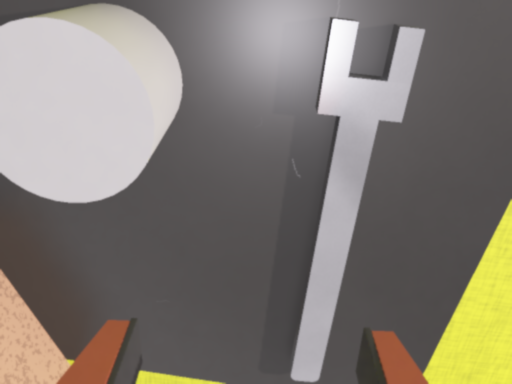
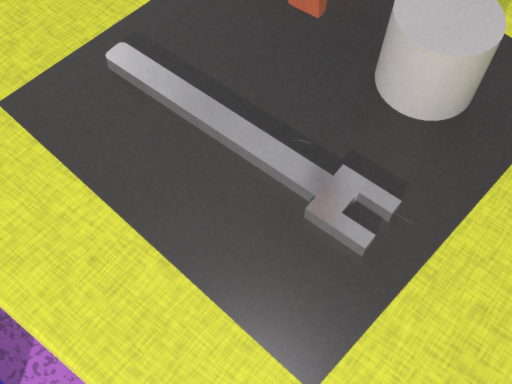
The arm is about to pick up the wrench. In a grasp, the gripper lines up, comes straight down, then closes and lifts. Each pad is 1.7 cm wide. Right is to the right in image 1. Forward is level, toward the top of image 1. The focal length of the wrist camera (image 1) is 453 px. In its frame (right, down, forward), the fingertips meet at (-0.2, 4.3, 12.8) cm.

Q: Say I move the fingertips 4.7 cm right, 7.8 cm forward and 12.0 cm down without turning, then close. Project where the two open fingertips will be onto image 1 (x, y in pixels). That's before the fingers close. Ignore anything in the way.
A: (292, 9) and (432, 14)

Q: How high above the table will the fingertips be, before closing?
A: 0.5 cm

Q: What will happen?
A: It swings in the fingers, since they grip too far from its center of mass.
